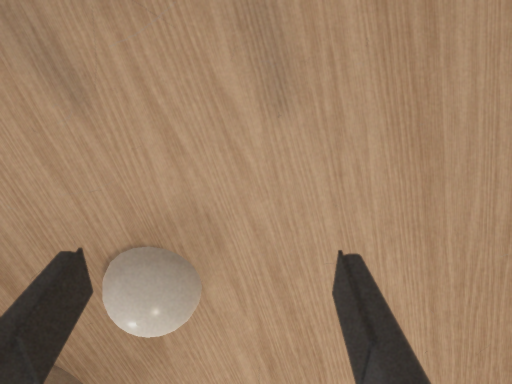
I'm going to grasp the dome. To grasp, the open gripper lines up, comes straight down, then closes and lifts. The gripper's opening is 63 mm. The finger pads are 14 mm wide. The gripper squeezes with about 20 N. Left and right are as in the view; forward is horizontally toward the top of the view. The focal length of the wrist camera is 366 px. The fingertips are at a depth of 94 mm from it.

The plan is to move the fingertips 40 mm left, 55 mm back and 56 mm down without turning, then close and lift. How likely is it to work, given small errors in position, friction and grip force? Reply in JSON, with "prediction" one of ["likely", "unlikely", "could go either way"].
{"prediction": "likely"}

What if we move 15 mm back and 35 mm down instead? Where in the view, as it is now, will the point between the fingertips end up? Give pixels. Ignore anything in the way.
[224, 238]

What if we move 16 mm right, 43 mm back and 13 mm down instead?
[270, 343]
